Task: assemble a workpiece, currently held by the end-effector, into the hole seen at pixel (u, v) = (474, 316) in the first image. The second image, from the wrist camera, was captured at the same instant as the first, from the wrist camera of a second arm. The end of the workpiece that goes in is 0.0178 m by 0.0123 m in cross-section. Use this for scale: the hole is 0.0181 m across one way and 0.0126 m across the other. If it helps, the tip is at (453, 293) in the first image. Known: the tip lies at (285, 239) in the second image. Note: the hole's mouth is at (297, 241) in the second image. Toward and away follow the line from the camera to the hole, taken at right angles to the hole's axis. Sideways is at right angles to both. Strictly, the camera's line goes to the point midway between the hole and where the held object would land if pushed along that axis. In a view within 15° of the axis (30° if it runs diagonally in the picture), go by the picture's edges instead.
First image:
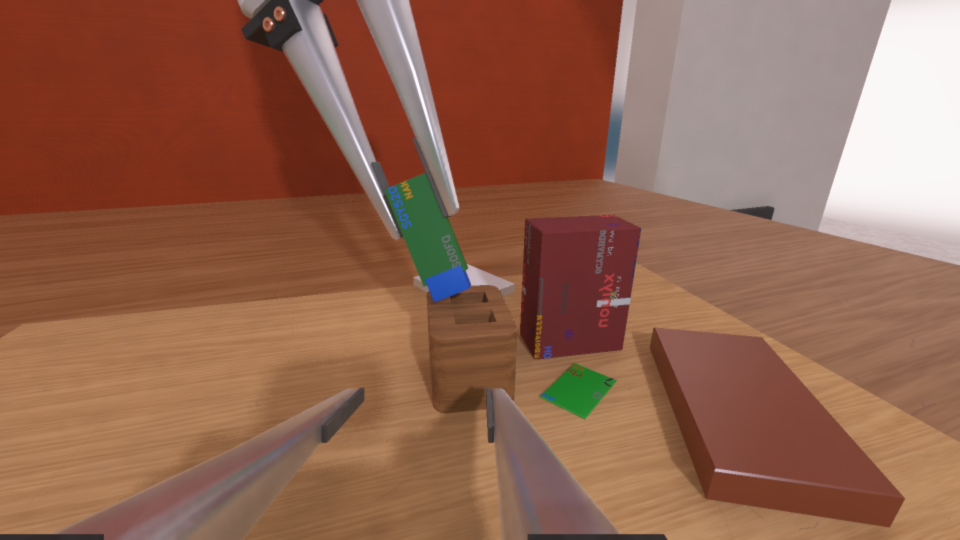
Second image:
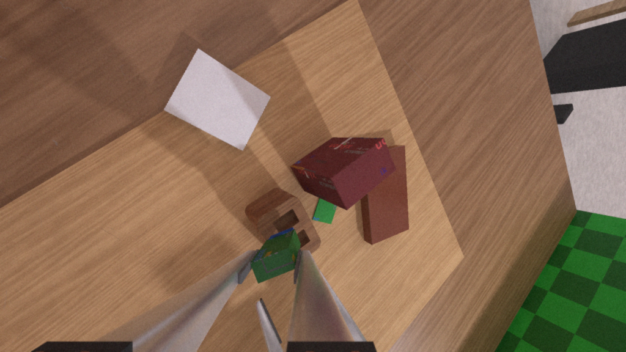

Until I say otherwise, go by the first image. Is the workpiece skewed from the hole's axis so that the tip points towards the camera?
yes
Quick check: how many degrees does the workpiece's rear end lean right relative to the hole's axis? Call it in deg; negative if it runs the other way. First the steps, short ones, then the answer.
Tip at (453, 293)
50 mm back along its center line: (412, 193)
If it were straight, that would be at (451, 186)
The difference has a component of 41.1 px left
At about 2.27 px/mm, that's 41.1 / 2.27 = 18.1 mm
Its rear end leans asin(18.1 / 50) = 21° that way, so its tip points right
Answer: -21
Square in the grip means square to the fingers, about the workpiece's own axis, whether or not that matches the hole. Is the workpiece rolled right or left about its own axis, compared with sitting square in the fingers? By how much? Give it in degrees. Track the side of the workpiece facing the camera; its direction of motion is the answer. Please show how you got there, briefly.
Across its tip, its midline runs from (436, 300) to (470, 287)
Square in the fingers, that would run from (438, 298) to (468, 288)
So it's rolled about 22° right
Answer: right, 22°
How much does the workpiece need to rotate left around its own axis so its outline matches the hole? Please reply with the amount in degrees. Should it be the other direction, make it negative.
-8
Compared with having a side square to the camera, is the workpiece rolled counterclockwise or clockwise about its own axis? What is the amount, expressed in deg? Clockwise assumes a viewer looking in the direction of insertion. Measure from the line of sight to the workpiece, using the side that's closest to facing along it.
clockwise, 9°
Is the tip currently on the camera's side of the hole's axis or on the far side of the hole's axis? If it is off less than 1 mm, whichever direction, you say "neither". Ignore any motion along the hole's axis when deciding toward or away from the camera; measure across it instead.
far side
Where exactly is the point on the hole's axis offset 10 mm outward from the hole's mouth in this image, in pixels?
(474, 296)
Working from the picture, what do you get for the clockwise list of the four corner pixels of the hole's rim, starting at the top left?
(452, 311), (491, 308), (496, 321), (455, 324)
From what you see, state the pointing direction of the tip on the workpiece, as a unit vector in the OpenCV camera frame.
[0.37, 0.93, 0.05]
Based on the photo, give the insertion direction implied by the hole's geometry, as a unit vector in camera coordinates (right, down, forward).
[-0.01, 0.93, 0.36]
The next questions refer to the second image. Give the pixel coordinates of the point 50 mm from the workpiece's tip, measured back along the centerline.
(274, 262)
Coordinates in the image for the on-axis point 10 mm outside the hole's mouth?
(303, 246)
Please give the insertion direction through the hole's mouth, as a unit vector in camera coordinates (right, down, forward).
[-0.46, -0.14, 0.88]
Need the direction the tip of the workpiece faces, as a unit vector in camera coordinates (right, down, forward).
[0.00, 0.00, 1.00]
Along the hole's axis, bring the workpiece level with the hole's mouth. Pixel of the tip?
(282, 236)
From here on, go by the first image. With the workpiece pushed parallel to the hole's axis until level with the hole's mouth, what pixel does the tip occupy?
(453, 305)
